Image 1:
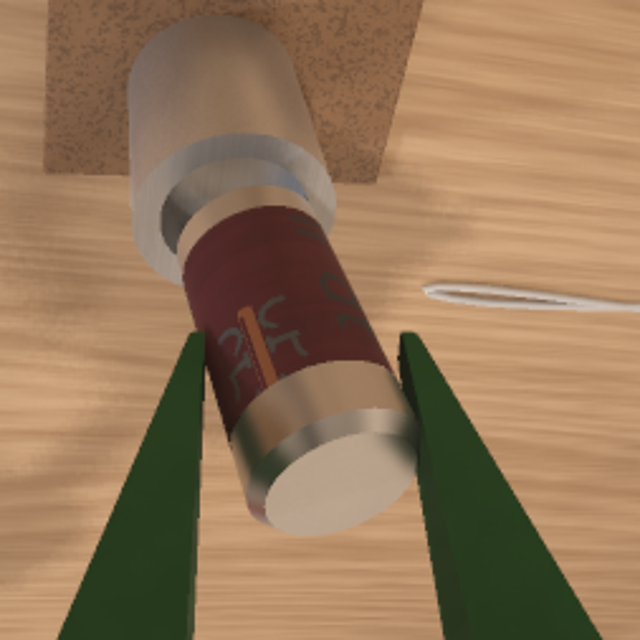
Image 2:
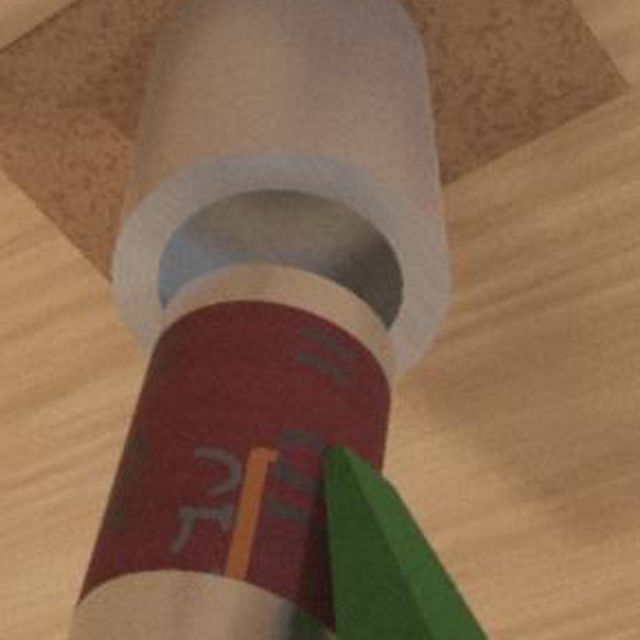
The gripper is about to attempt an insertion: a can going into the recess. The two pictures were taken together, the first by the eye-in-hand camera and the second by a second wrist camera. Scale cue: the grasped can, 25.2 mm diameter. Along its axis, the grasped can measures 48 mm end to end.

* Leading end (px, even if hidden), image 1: x=244, y=234
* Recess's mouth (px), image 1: x=235, y=218
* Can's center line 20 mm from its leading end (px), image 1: x=278, y=321
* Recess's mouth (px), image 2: x=278, y=288
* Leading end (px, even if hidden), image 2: x=279, y=337
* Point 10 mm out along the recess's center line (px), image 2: x=276, y=350
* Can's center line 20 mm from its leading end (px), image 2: x=247, y=486
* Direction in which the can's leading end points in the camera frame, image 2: [0.23, -0.60, 0.77]
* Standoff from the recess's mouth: 6 mm
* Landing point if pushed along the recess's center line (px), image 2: x=280, y=299
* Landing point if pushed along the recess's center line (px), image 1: x=240, y=211

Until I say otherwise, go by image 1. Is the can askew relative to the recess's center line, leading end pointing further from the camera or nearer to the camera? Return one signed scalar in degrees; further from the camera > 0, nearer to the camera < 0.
-3

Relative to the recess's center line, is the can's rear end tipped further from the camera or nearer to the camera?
Further

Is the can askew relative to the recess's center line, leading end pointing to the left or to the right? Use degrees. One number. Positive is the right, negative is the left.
-8

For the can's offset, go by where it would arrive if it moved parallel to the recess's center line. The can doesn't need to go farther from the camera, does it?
Yes, it does.

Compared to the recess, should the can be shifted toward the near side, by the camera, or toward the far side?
Toward the far side, 1 mm.

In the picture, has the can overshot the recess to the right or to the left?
It has overshot to the right.
